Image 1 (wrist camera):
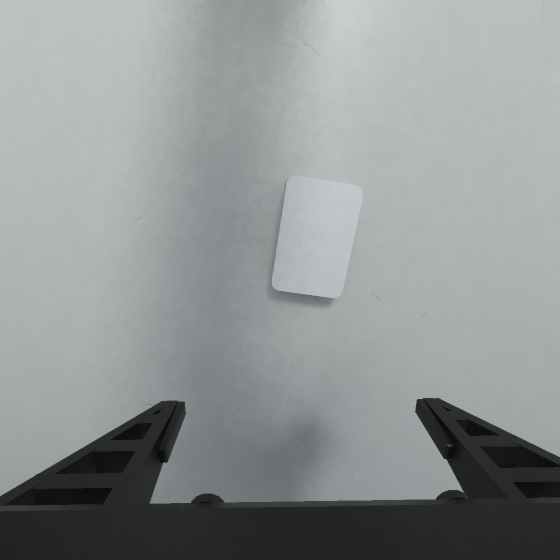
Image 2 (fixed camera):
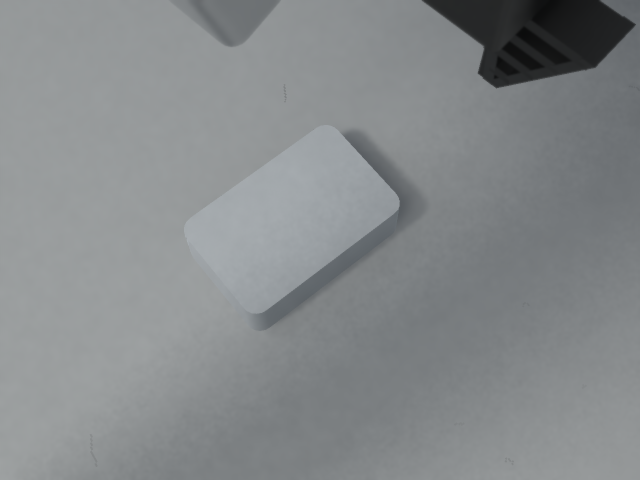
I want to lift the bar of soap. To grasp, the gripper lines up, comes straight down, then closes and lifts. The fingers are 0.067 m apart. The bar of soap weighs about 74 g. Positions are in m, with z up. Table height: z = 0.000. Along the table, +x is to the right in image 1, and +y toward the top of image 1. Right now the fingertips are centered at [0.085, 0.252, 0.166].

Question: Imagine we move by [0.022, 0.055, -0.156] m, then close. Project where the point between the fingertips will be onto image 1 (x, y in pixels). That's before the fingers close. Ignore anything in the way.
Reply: [316, 193]

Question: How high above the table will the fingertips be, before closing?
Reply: 0.010 m

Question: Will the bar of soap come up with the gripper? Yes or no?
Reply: Yes

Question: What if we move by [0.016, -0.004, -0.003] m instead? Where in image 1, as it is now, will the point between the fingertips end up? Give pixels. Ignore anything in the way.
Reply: [353, 408]

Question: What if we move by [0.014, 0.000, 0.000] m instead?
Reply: [349, 405]

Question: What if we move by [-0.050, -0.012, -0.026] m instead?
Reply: [161, 390]

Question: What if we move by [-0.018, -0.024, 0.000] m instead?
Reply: [240, 471]

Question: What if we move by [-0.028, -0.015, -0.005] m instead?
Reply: [211, 437]

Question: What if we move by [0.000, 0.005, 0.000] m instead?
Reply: [301, 390]

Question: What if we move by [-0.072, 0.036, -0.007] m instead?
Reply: [42, 284]

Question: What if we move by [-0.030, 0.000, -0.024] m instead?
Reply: [211, 363]
